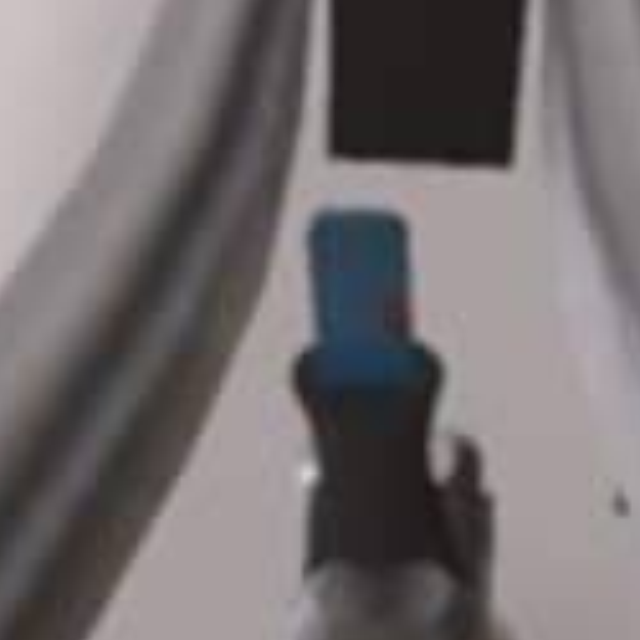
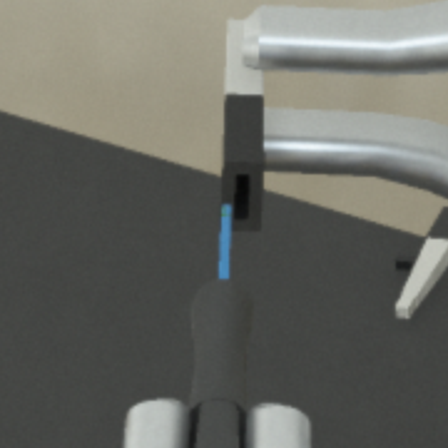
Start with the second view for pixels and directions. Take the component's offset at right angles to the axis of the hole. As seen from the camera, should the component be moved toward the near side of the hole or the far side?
far

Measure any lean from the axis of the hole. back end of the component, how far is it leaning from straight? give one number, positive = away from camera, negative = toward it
+3°

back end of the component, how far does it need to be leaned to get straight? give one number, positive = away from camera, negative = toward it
-3°

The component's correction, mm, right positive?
2 mm
